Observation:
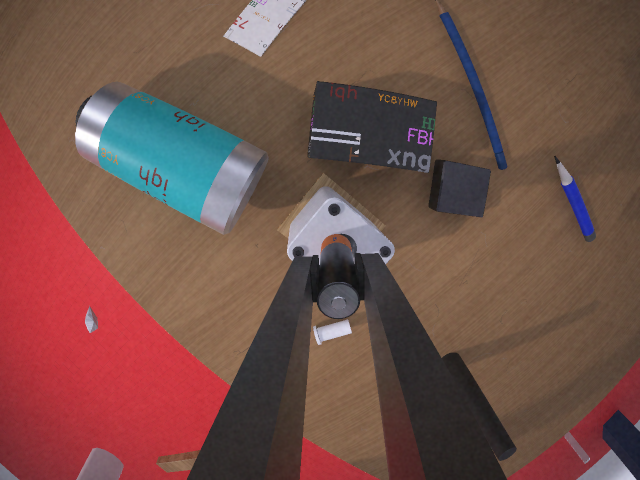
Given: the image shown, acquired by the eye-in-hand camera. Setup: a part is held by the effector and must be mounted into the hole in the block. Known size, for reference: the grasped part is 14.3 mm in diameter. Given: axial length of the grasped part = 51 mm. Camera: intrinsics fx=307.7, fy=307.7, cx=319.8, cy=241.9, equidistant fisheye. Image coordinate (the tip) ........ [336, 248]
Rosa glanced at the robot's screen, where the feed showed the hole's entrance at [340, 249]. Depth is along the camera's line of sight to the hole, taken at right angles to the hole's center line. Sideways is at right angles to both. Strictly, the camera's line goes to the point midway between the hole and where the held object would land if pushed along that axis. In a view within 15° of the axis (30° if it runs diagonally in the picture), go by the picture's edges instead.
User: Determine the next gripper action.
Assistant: Swing the part's rear end 6° to the right, pivoting on its tip. Shift the part 1.9 mm to the right and 1.8 mm further from the camera. Then push it straight in.
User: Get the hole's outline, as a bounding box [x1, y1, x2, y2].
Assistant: [324, 233, 356, 264]
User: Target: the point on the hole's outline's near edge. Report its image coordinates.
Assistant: [335, 234]
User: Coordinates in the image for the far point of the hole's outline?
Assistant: [346, 263]
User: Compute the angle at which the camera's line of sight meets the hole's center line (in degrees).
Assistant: 20
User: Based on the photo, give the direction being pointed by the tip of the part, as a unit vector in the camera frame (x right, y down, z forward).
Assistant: [0.03, -0.33, 0.94]
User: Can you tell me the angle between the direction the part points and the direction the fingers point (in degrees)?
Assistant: 0
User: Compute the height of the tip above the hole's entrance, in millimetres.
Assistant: 0.8
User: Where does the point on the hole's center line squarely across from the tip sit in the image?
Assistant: [341, 250]
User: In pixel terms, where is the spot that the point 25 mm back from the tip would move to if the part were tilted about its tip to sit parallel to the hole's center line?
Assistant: [343, 267]
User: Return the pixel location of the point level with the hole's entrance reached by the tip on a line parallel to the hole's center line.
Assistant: [335, 247]
